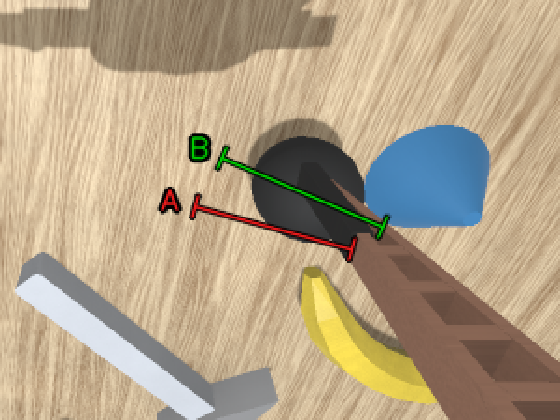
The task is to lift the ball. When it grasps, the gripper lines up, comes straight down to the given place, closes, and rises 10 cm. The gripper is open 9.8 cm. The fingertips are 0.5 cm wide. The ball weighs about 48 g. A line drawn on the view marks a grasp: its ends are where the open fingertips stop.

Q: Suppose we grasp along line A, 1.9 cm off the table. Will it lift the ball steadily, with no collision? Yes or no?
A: No
